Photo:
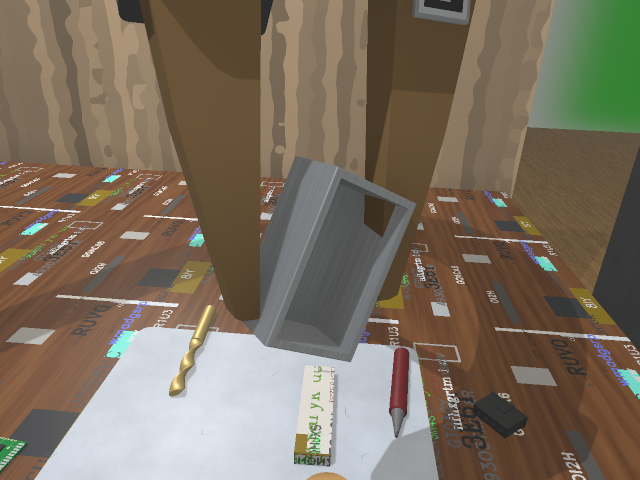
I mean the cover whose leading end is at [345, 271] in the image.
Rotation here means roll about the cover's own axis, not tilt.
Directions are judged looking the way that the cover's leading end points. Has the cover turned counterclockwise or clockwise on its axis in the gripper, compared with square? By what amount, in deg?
counterclockwise, 22.2 degrees
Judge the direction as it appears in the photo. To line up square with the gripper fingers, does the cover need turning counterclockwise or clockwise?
counterclockwise
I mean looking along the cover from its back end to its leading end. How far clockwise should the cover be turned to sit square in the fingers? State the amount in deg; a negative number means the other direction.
22.2
